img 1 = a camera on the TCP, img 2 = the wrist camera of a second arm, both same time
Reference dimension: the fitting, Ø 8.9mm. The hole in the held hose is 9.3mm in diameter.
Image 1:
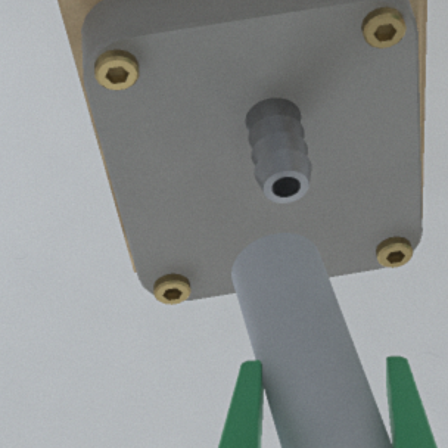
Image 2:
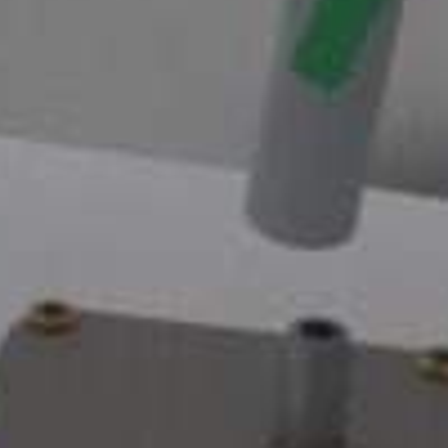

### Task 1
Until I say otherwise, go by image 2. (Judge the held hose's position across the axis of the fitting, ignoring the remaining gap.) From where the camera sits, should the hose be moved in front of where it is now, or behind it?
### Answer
in front
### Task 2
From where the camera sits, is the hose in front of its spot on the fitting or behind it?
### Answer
behind
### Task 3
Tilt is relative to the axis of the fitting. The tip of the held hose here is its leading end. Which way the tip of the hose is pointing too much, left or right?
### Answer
It points too much to the left.
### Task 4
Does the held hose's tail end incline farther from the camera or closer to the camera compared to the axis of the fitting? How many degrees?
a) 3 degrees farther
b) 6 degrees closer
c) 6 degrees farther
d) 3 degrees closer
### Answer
b
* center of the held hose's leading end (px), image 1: [275, 266]
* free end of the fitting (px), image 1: [286, 187]
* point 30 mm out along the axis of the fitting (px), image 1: [316, 344]
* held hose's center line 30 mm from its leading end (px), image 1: [326, 419]
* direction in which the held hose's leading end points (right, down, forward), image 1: [-0.24, -0.63, 0.74]
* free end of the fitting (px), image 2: [319, 330]
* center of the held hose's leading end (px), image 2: [299, 219]
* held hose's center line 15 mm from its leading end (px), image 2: [321, 107]
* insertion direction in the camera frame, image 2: [-0.07, 0.96, 0.27]
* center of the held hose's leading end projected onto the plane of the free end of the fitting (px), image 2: [291, 313]
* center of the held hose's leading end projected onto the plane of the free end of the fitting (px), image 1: [265, 207]
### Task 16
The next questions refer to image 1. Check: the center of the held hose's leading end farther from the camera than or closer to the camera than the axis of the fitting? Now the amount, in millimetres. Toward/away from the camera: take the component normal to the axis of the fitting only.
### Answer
farther, 3.5 mm
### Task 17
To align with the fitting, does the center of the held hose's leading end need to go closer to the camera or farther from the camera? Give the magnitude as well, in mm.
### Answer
closer, 3.5 mm
